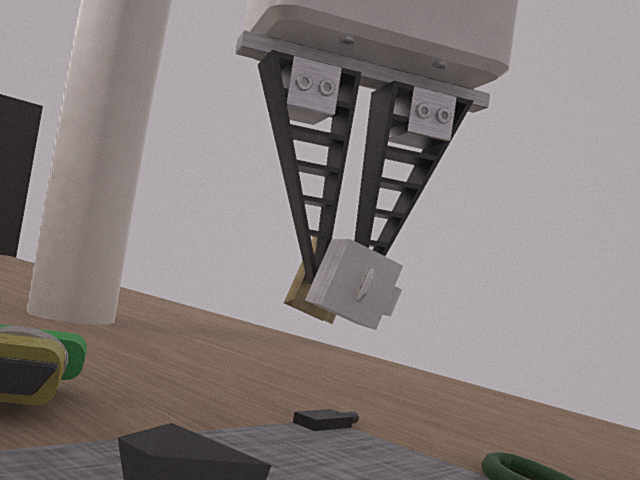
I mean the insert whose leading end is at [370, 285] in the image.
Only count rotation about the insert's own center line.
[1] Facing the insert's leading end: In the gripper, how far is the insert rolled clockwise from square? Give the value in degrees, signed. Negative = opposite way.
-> +16.1
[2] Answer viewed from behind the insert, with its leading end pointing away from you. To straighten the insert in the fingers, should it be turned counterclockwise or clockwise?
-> clockwise
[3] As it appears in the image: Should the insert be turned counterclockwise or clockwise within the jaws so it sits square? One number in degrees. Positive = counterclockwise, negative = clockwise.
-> +16.1
